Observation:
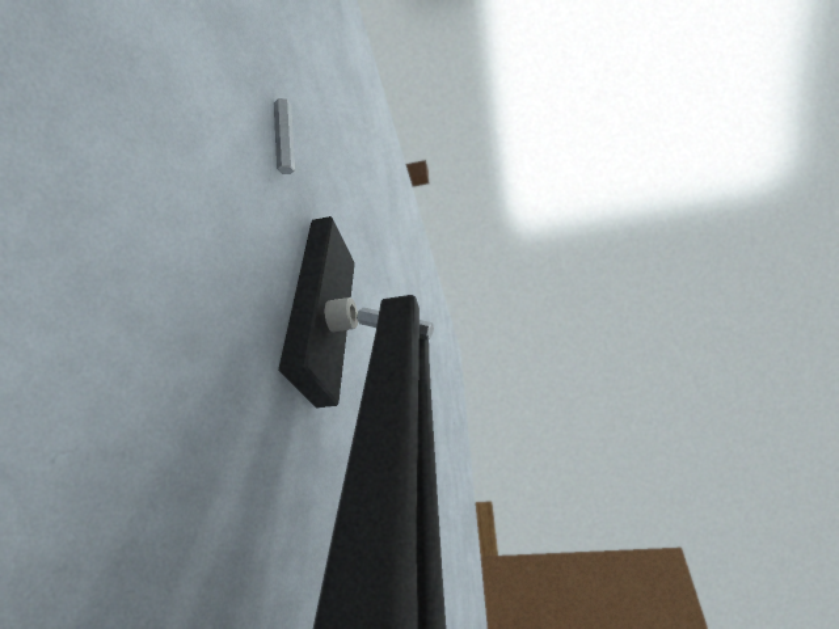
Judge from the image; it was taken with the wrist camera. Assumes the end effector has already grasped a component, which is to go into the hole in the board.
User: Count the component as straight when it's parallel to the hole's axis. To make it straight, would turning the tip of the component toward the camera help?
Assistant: Yes
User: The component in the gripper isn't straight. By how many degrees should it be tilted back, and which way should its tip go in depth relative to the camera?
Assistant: 11°, tip toward the camera
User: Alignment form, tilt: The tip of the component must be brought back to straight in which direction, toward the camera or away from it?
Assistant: The tip must be brought back 11° toward the camera.
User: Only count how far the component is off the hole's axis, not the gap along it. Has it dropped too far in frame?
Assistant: Yes
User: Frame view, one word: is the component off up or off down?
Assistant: down
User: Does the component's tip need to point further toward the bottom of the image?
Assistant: Yes
